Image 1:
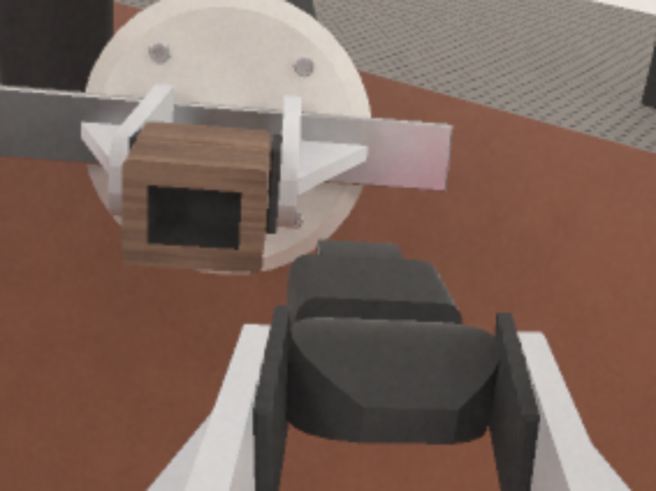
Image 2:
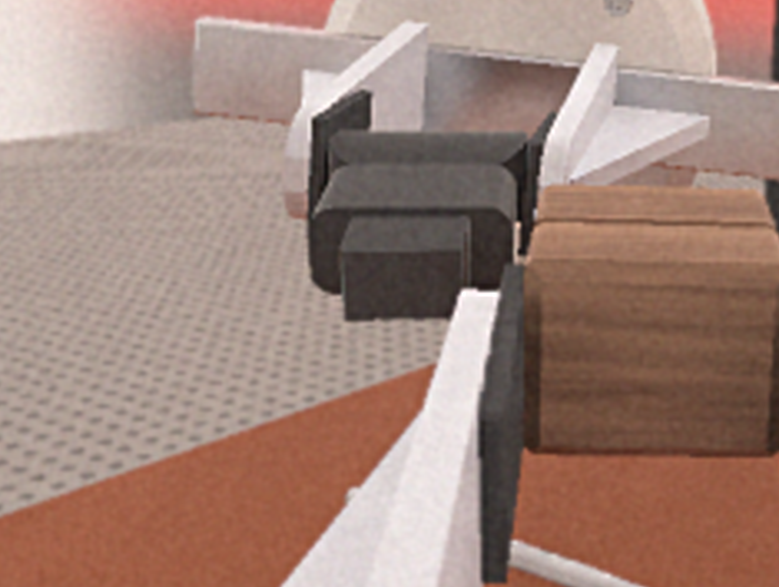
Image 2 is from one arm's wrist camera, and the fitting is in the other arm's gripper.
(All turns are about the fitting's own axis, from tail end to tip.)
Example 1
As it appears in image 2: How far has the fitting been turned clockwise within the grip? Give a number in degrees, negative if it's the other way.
-4
